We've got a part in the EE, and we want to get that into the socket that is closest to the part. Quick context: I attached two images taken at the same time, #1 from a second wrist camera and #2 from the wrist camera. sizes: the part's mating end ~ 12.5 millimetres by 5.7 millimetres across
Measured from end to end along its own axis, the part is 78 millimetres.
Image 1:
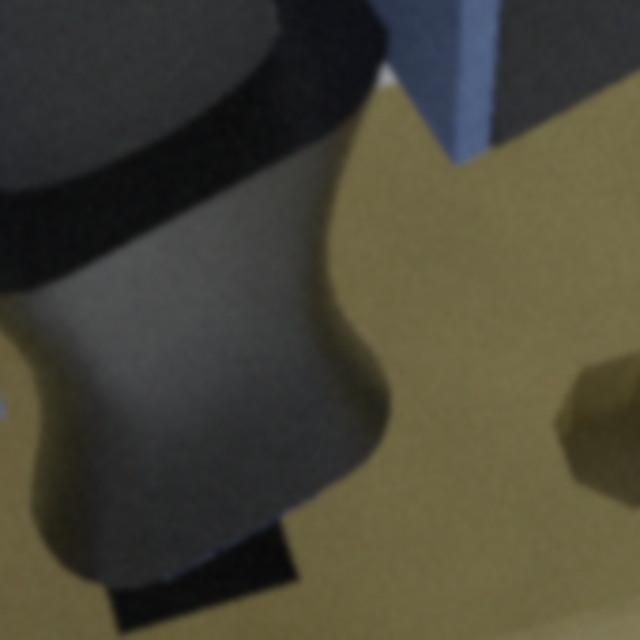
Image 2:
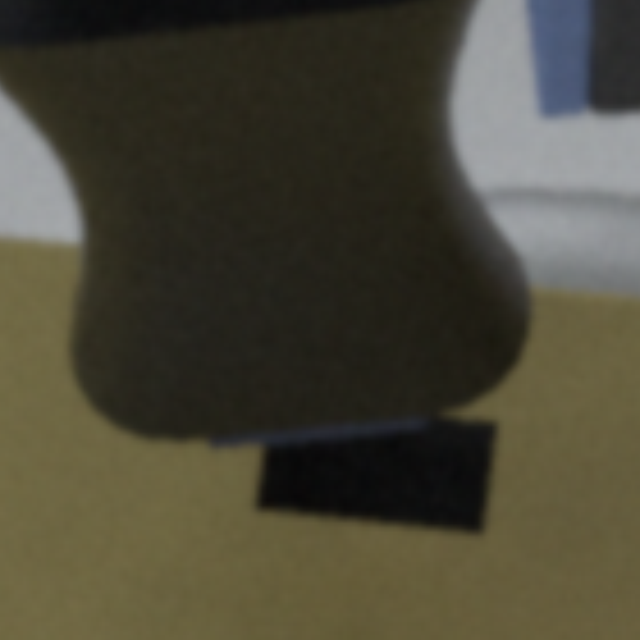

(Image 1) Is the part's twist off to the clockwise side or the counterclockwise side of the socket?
counterclockwise
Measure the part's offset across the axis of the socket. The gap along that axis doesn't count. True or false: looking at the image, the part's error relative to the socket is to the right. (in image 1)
True
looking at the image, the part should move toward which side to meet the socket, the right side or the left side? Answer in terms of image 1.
the left side
